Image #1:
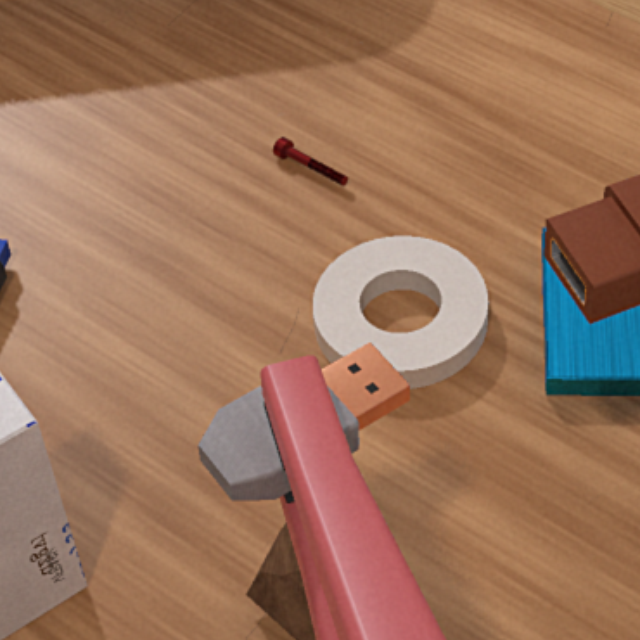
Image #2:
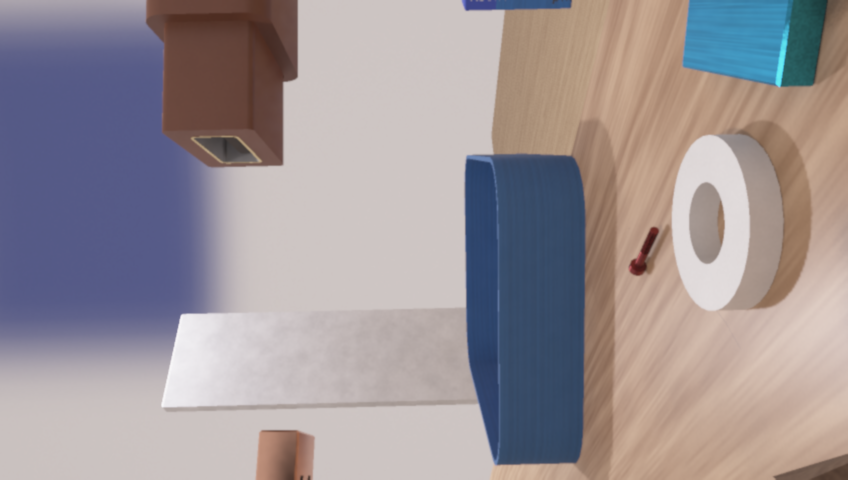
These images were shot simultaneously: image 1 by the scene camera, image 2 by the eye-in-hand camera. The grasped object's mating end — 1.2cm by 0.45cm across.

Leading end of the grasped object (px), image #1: [390, 370]
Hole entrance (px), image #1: [568, 271]
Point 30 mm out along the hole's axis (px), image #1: [413, 327]
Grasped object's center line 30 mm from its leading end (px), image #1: [242, 457]
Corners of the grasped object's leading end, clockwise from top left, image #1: [370, 340], [410, 384], [410, 400], [370, 357]
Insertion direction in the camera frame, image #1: [0.89, -0.30, 0.34]
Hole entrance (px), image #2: [228, 150]
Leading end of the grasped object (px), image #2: [289, 432]
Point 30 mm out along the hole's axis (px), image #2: [226, 390]
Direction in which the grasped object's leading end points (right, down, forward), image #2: [0.00, -0.94, 0.33]
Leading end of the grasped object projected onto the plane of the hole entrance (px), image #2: [288, 146]
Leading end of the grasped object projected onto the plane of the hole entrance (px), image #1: [569, 303]
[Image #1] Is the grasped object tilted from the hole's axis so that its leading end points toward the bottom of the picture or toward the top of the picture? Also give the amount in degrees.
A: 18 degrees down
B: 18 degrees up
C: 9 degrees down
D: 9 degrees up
D
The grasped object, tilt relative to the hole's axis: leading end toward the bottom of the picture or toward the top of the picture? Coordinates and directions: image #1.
Up
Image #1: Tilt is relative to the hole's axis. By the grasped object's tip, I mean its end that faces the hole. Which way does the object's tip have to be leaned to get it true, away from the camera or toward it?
Toward
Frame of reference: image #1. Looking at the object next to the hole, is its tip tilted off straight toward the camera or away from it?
Its tip is tilted off away from the camera.
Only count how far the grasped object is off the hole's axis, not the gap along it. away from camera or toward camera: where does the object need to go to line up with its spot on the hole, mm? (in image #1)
toward camera, 5.7 mm
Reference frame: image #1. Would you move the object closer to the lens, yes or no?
Yes
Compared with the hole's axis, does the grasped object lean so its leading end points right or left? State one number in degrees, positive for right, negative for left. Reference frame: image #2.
4
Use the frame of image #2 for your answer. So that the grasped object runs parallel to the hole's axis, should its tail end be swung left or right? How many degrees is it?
Right, 4 degrees
